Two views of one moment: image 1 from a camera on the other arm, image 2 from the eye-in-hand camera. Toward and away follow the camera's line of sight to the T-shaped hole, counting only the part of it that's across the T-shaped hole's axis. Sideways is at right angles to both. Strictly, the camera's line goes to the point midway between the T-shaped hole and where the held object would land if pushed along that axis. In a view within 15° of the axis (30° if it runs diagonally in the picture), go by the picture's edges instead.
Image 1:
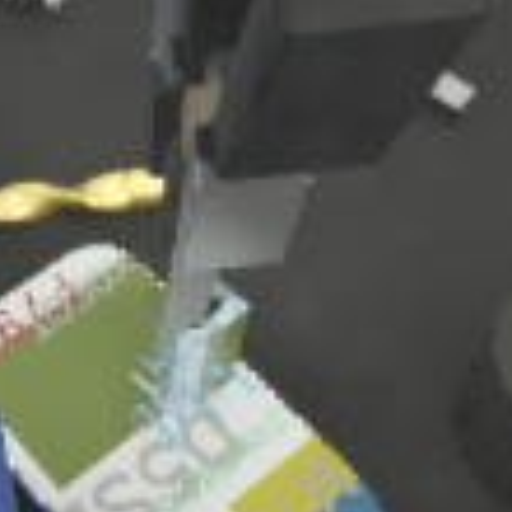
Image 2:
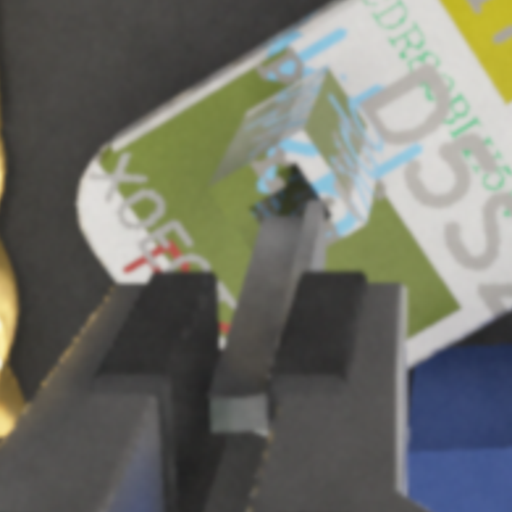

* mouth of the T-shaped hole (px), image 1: (194, 302)
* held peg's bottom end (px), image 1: (179, 307)
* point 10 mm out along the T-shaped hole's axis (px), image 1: (199, 273)
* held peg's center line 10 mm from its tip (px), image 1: (186, 280)
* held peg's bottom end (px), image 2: (294, 230)
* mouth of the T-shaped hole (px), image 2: (286, 205)
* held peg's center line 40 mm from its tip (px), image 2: (258, 376)
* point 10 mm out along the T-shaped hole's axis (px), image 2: (274, 237)
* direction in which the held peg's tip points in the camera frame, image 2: [-0.05, -0.22, 0.98]
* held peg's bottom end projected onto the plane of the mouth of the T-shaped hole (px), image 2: (294, 228)
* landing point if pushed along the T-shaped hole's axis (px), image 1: (179, 308)

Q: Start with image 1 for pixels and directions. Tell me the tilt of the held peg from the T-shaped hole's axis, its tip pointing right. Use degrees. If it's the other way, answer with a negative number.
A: -2

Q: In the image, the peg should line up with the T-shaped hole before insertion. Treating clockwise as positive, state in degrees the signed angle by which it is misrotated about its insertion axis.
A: +32°

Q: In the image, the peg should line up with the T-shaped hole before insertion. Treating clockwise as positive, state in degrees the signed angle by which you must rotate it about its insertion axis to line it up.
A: -32°

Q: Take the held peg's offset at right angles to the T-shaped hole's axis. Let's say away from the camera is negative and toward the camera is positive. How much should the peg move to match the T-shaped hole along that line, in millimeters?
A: -2 mm

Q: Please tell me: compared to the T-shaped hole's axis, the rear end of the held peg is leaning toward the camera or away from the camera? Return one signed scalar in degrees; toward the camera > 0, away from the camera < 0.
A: 2

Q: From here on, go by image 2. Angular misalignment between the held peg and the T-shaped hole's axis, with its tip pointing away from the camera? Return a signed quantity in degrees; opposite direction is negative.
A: 2

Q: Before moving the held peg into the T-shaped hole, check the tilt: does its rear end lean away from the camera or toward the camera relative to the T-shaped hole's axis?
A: toward
